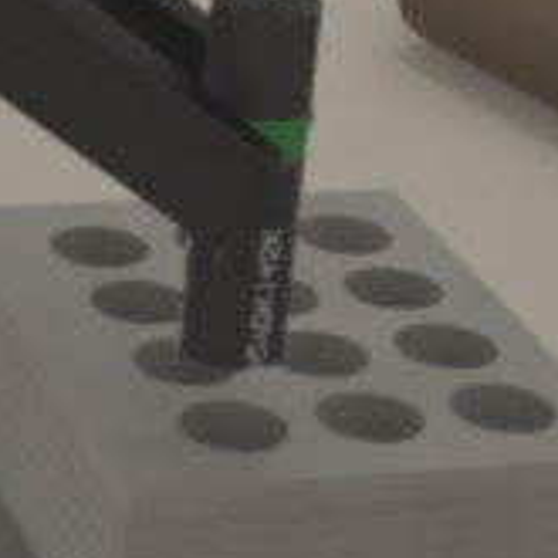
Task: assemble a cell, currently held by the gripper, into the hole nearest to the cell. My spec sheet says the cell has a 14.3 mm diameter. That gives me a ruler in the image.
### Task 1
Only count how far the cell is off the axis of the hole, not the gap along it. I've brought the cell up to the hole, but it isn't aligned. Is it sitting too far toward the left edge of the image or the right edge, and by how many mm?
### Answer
The left edge, 2 mm
